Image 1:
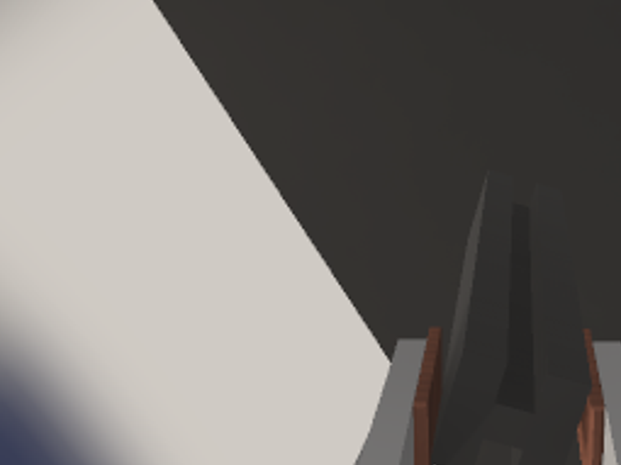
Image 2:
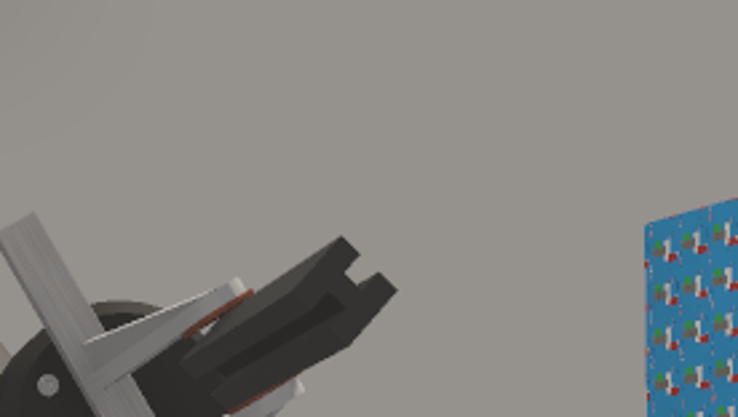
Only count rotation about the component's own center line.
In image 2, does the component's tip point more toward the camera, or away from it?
toward
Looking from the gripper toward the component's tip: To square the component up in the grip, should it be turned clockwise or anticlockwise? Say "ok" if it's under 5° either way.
anticlockwise
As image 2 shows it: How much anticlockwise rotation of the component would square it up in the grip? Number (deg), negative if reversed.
-16
